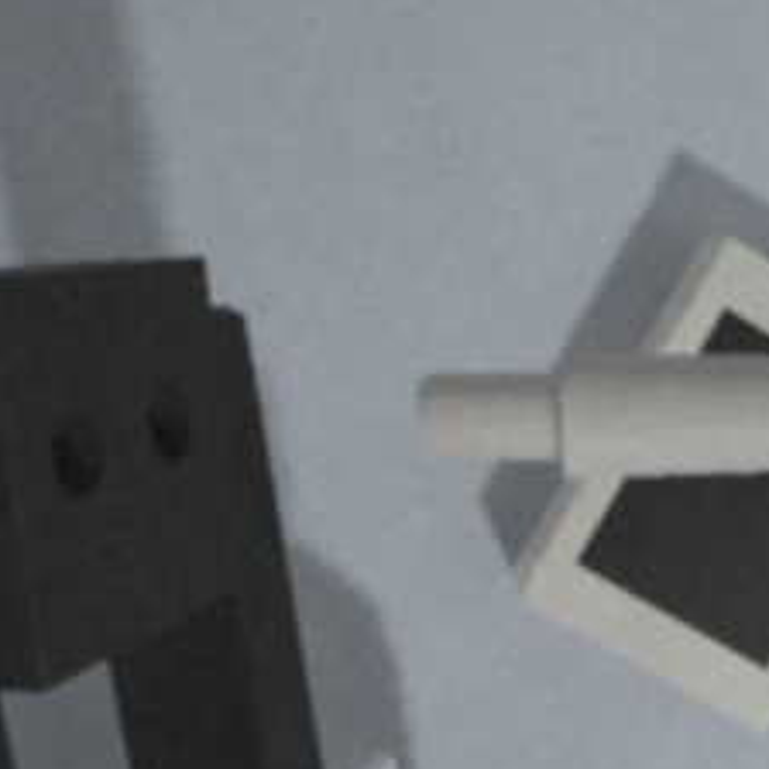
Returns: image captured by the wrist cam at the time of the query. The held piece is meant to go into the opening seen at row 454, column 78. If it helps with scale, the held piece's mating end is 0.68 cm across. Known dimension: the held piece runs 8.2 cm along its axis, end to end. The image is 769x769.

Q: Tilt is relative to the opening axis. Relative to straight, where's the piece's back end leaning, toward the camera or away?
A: It's leaning away from the camera.

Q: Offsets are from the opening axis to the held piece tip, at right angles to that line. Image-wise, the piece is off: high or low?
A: High

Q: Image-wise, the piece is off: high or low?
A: High

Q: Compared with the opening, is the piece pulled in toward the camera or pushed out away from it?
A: Pushed out

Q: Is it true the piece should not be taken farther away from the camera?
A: Yes

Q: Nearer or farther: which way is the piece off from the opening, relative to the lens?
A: Farther
